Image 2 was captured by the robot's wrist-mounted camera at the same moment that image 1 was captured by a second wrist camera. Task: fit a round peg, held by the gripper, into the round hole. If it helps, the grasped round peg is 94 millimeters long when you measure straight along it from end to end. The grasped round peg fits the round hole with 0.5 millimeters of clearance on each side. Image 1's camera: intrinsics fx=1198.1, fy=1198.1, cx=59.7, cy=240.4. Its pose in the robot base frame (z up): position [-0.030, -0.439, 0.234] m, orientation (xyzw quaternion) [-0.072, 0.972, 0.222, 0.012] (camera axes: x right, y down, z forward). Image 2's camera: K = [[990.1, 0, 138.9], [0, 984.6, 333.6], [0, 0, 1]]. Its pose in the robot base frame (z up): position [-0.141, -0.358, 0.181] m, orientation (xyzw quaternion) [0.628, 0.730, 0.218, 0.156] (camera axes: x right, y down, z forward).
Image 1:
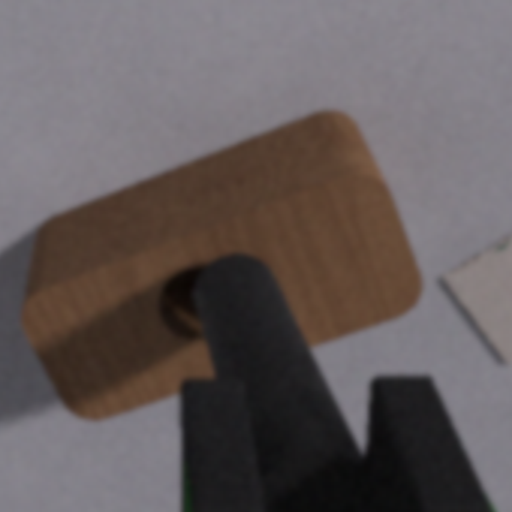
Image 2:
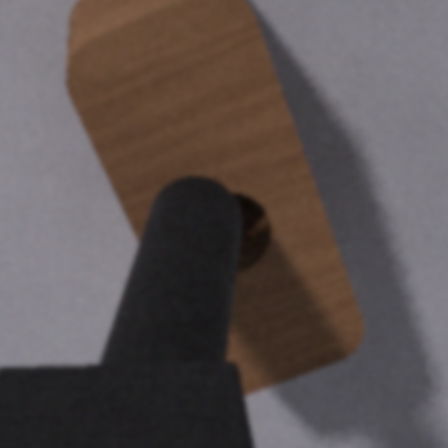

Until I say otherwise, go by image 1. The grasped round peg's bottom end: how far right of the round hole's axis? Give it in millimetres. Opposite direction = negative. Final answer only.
8

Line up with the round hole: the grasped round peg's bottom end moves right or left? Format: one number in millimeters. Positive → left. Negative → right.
8

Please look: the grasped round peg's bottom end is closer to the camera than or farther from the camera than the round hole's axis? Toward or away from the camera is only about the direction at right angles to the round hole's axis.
closer

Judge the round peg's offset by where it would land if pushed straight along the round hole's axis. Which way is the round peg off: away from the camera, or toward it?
toward

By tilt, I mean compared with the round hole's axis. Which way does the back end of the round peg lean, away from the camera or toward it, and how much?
Toward the camera, 10 degrees.

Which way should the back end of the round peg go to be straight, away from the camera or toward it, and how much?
Away from the camera, 10 degrees.
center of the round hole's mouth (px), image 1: (200, 304)
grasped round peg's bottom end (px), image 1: (236, 293)
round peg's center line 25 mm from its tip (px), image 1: (251, 334)
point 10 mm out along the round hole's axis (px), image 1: (202, 327)
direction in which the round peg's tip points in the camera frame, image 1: [0.03, -0.26, 0.96]
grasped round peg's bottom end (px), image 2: (195, 219)
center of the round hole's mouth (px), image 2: (225, 234)
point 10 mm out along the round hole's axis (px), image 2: (232, 257)
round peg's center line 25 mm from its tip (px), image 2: (182, 278)
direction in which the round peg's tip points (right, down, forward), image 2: [0.13, -0.48, 0.86]
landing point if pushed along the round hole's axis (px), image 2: (191, 203)
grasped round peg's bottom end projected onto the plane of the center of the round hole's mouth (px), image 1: (233, 276)

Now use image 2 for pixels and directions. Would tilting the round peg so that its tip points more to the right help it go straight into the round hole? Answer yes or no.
no

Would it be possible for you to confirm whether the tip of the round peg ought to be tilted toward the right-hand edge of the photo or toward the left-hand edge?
It ought to be tilted toward the left-hand edge.
